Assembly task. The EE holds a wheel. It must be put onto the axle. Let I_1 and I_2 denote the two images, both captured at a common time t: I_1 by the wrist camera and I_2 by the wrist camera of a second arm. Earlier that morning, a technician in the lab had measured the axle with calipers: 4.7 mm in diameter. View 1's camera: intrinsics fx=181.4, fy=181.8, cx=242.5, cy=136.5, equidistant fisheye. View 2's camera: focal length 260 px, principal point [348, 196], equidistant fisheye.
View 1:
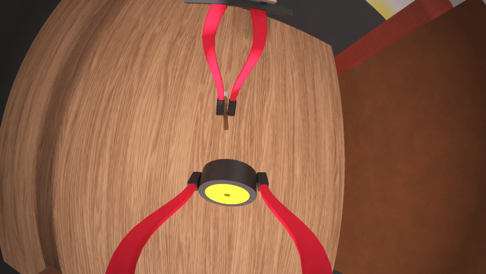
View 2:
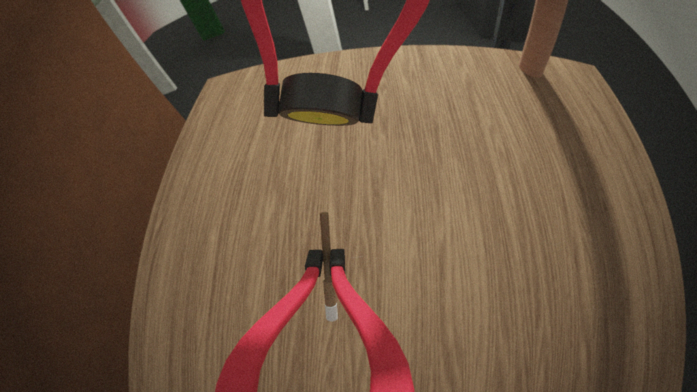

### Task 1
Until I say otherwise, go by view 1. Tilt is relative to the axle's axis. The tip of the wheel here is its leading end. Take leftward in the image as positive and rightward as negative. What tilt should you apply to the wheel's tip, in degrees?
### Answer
9°
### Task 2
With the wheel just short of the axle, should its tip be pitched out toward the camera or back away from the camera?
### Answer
Back away from the camera
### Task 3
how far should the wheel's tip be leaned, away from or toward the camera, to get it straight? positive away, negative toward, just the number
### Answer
+2°
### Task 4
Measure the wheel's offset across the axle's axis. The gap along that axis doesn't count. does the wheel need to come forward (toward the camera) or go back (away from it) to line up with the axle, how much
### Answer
forward, 5.4 mm
